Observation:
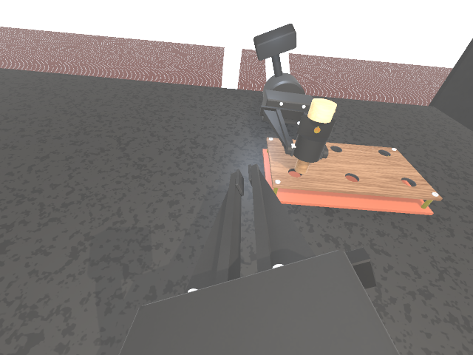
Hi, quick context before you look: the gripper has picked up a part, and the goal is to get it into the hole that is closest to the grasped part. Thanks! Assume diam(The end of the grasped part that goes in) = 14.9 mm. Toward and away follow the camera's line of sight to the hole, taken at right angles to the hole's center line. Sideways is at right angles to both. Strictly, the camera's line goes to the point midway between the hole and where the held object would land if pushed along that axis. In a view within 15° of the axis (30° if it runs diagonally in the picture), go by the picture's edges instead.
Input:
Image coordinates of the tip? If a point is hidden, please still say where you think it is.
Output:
[300, 170]
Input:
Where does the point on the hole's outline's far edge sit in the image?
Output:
[296, 169]
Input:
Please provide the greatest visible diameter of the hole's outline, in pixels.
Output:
13 px
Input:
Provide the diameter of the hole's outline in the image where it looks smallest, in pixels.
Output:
8 px
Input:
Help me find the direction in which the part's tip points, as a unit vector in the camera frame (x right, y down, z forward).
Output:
[-0.11, 0.79, 0.61]
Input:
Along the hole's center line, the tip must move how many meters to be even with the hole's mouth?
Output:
0.0033 m
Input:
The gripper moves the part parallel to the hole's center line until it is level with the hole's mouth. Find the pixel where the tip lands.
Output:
[299, 172]
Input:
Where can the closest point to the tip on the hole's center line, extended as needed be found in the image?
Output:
[295, 170]
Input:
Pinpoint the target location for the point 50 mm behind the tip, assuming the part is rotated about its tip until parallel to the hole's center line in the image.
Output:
[313, 132]
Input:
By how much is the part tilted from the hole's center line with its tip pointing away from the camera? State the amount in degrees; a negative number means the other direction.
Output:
-3
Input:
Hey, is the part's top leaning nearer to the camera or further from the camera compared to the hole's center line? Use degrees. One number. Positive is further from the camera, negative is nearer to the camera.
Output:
3
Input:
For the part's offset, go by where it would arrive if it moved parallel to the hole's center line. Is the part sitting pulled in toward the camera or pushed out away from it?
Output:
Pushed out away from the camera, 3.5 mm.
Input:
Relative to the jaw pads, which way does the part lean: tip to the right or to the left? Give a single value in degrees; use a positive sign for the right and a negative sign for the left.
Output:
0
